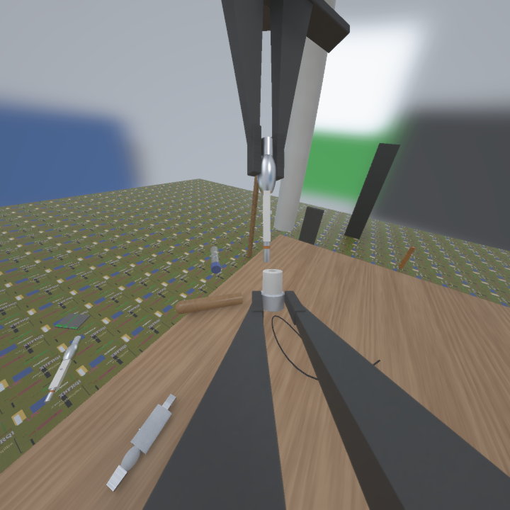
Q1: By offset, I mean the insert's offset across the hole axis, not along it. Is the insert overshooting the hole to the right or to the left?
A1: left
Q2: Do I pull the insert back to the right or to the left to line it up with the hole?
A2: right
